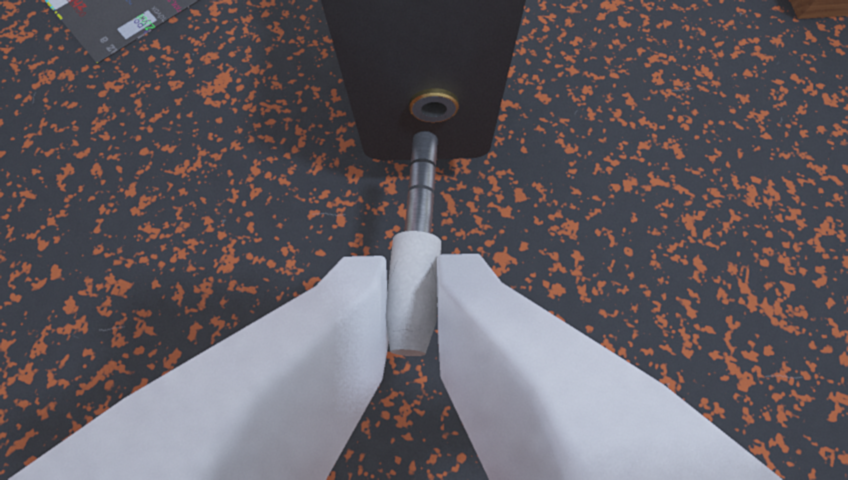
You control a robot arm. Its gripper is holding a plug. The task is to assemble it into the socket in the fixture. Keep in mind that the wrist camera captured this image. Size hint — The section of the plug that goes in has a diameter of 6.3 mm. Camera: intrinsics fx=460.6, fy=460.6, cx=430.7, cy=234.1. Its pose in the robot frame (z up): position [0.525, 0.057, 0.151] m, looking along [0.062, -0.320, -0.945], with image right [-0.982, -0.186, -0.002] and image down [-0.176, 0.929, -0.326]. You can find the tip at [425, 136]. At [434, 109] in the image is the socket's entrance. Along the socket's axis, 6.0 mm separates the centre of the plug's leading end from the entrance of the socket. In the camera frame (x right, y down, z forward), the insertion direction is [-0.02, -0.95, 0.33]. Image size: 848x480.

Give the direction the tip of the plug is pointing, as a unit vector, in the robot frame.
[0.13, -0.99, -0.11]
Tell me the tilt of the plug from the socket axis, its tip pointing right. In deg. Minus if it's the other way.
5
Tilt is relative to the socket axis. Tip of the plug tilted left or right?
Right
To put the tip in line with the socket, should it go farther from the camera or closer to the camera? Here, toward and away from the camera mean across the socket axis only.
closer
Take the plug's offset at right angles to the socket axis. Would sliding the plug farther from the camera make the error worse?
Yes
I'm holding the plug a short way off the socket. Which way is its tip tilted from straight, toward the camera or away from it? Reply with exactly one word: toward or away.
away
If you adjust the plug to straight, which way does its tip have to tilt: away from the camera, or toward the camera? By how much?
Toward the camera, 6 degrees
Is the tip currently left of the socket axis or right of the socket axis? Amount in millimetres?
left, 2.4 mm
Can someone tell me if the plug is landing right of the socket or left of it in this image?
It's landing left of it.
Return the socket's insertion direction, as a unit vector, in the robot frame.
[0.21, -0.98, 0.00]
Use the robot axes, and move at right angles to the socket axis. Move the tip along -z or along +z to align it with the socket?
+z
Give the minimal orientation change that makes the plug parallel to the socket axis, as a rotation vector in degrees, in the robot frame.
[-6, -1, 5]
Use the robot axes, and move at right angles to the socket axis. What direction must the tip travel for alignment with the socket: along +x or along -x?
-x
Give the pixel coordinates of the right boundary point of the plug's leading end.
[434, 136]
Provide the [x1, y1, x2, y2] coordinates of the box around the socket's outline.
[421, 101, 446, 116]
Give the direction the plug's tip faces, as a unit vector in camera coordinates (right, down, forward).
[0.06, -0.90, 0.42]
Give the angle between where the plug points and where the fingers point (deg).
51°
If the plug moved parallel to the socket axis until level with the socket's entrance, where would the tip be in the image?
[425, 116]
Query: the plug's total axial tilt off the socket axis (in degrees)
8°
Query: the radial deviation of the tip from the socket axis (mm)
3.9 mm
